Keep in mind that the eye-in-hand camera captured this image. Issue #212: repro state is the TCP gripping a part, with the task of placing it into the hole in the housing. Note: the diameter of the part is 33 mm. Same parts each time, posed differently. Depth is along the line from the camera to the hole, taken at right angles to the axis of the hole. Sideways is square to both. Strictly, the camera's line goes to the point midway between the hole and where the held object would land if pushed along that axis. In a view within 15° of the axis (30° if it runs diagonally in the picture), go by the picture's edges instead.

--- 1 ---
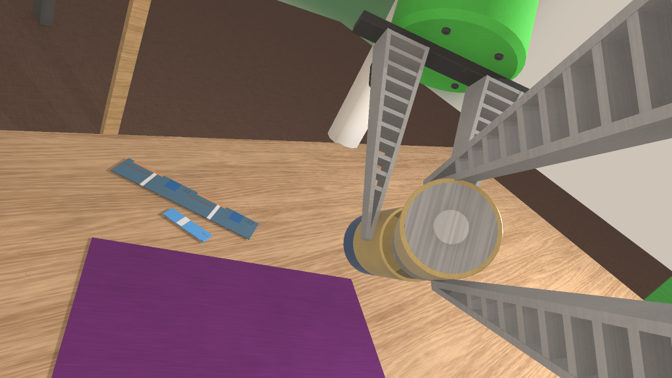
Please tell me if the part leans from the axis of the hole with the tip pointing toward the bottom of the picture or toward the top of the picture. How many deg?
5° down
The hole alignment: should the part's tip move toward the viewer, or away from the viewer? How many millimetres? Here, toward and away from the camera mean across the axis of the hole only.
2.9 mm away
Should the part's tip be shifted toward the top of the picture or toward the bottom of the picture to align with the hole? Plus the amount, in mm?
0.6 mm up
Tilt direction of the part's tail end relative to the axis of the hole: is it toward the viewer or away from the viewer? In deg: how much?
21° toward

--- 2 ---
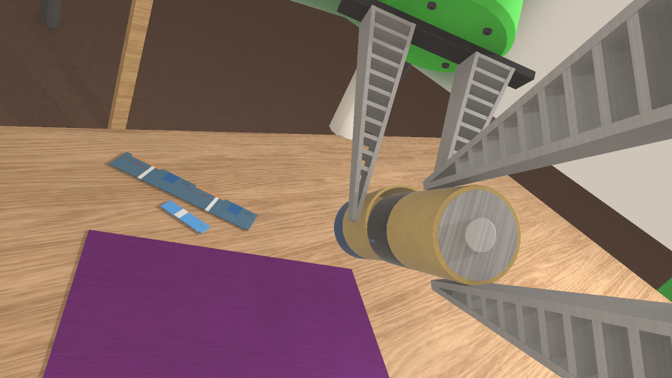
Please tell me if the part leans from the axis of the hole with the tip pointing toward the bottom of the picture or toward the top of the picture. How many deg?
4° up
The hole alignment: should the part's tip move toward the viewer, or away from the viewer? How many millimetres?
6.8 mm away
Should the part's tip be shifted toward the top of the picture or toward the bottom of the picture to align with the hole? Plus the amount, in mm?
2.7 mm up
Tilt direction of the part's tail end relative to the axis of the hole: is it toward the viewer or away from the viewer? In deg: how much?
1° away

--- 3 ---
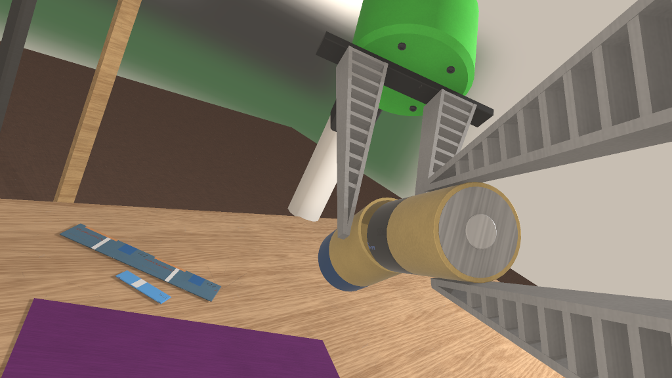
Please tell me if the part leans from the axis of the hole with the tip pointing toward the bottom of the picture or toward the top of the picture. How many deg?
10° up
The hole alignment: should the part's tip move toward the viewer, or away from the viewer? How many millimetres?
6.3 mm away
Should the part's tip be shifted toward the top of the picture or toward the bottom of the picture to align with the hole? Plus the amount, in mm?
2.3 mm up
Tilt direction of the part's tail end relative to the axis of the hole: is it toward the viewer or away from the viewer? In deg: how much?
11° toward

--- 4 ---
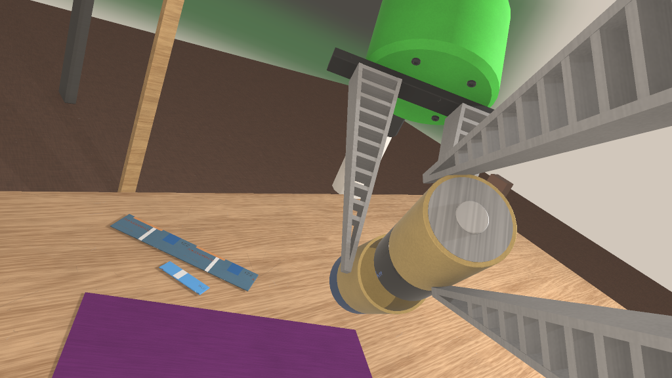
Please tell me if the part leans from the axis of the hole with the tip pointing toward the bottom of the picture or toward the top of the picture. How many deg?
9° down
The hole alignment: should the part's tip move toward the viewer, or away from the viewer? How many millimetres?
1.9 mm toward
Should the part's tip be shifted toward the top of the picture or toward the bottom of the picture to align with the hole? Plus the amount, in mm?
2.3 mm down
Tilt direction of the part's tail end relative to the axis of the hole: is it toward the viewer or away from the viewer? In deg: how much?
1° toward

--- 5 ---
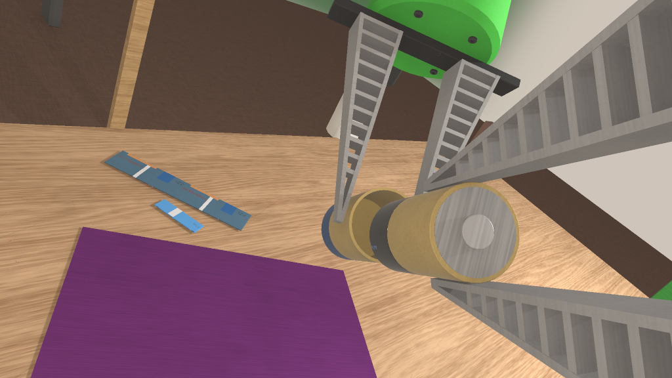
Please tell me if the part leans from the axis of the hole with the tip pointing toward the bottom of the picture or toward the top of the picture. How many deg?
0°
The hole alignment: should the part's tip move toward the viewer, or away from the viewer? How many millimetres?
0.3 mm toward
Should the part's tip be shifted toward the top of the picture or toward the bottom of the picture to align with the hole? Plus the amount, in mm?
5.9 mm up
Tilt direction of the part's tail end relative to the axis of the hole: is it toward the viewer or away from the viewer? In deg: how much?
1° toward

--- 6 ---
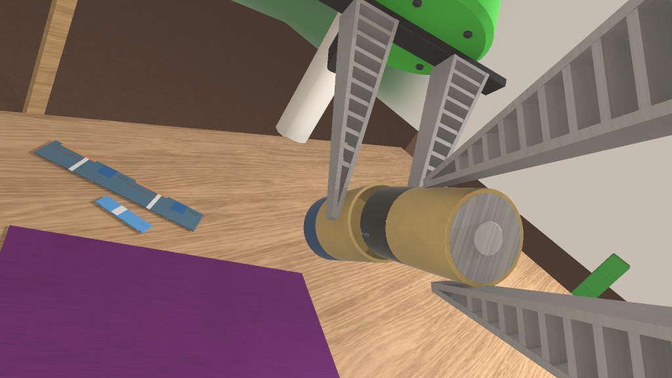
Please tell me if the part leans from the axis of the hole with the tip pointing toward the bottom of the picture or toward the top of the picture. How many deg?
8° up
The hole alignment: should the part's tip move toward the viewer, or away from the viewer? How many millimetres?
0.6 mm away
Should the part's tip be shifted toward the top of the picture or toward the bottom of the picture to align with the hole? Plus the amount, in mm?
0.5 mm up
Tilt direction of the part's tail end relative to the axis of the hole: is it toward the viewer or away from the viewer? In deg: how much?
2° toward

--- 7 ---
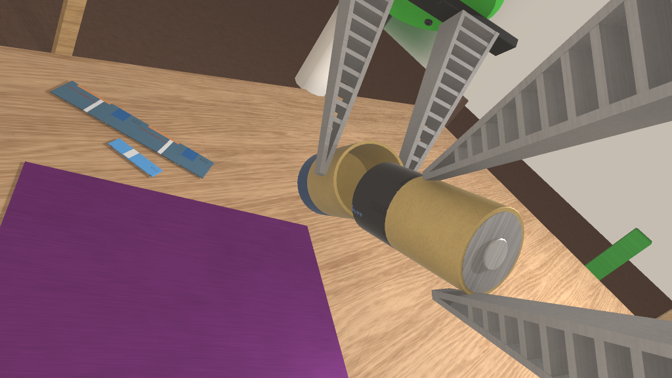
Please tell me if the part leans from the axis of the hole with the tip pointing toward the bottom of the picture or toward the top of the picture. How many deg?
18° up
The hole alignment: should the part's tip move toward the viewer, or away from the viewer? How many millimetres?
0.9 mm away
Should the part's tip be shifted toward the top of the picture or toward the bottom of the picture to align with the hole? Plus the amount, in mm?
7.8 mm up
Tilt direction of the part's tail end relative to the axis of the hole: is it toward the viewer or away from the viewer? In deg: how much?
12° away

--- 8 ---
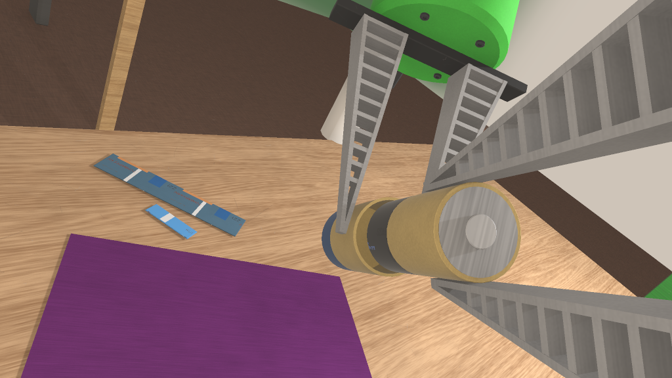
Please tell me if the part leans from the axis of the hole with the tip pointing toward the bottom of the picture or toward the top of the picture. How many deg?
0°
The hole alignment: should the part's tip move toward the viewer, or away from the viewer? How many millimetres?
0.0 mm
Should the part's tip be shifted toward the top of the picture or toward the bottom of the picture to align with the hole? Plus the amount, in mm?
0.0 mm
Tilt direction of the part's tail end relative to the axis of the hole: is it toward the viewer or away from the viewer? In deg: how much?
0°
